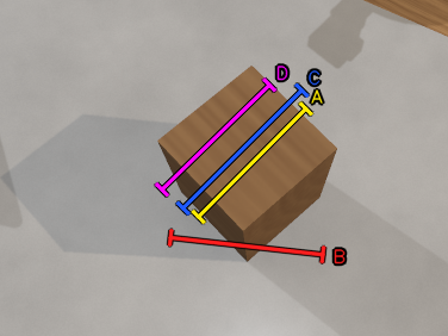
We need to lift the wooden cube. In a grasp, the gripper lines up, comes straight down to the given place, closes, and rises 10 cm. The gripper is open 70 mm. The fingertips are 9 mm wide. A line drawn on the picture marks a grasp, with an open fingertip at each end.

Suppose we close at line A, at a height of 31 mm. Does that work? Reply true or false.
true
